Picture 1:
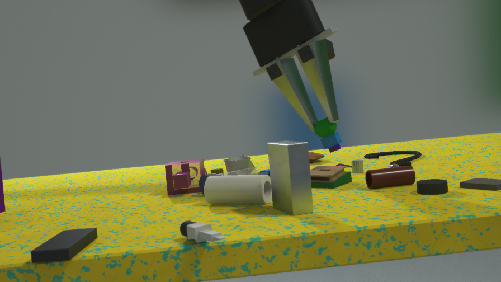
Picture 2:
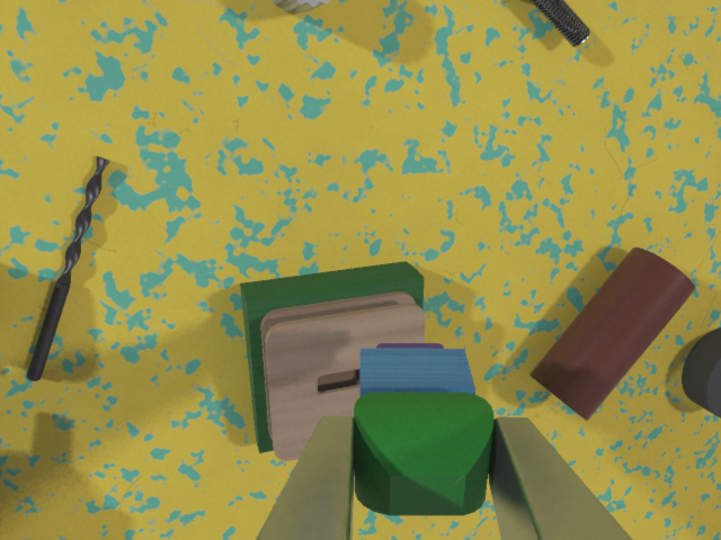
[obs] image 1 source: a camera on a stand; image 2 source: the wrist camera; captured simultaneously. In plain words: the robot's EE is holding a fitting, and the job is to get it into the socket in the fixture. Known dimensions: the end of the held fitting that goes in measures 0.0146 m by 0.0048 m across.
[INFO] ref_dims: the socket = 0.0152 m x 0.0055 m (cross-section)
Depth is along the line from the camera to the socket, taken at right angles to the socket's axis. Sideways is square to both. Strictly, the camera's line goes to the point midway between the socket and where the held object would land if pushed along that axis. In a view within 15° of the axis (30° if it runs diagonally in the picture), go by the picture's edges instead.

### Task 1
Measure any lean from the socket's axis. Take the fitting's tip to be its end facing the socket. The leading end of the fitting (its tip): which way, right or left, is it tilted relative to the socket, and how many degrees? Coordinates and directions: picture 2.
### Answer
Right, 16°

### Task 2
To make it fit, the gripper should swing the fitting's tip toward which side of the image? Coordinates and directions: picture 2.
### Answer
Left

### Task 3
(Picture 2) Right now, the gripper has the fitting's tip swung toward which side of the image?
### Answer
Right

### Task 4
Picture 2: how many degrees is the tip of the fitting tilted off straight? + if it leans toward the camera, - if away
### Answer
-9°

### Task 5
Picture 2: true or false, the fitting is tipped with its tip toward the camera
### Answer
false

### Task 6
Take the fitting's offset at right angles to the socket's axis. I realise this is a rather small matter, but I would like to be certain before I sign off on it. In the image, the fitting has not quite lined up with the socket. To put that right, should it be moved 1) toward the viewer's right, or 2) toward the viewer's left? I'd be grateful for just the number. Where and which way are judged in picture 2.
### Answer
2

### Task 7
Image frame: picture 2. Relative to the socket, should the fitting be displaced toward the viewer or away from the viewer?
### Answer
Away from the viewer

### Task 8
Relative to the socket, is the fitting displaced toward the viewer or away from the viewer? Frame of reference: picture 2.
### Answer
Toward the viewer
